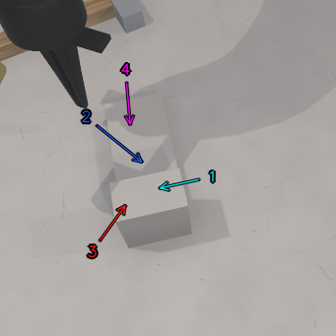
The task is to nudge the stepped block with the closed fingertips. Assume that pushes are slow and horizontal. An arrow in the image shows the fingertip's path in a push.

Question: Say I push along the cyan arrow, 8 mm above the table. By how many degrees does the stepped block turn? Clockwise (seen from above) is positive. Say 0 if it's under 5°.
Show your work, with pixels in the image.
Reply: The push goes from (198, 179) to (160, 188).
In the image, it goes mostly left.
The center of mass is at (148, 182). Projected to the push's height, it's at (150, 188).
The push's line passes through the center of mass.
Pushing left, through the center of mass, slides it with almost no turn.
Answer: 0
